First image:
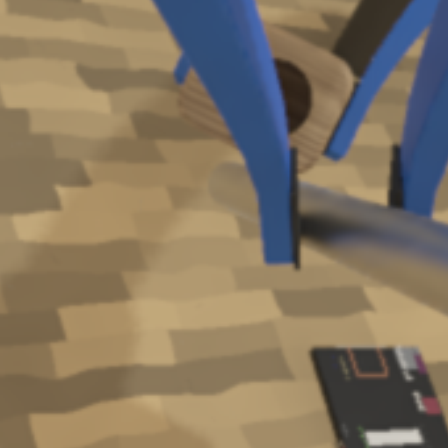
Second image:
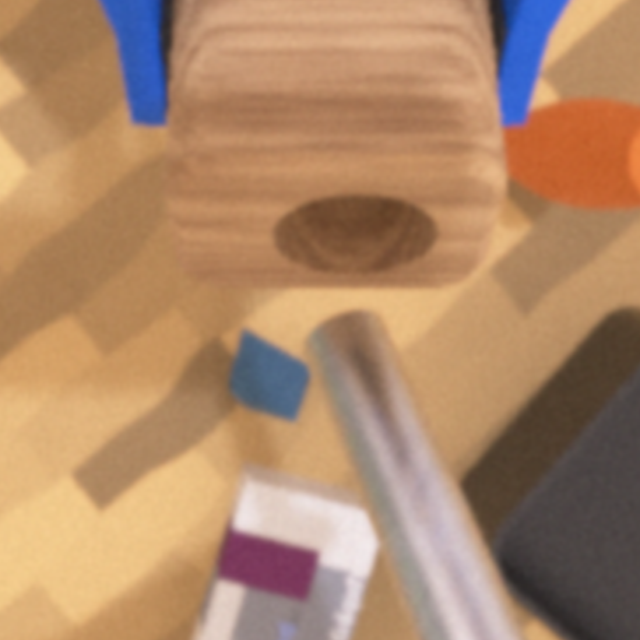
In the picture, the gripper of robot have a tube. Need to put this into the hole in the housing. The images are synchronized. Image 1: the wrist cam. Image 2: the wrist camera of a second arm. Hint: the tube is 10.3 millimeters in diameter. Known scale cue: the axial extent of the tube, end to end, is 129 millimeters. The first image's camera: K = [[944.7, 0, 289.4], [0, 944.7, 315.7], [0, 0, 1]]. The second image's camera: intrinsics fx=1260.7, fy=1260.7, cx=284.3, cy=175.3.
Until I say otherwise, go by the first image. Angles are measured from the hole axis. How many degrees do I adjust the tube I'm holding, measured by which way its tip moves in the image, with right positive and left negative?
20°

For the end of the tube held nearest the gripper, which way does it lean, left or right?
right

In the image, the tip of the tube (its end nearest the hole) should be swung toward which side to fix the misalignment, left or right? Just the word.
right

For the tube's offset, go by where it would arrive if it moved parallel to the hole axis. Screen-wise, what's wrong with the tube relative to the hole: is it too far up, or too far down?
It's too far down on the screen.

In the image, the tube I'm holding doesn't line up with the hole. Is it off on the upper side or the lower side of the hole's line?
lower

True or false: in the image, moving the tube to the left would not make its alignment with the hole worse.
False

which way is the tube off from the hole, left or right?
left
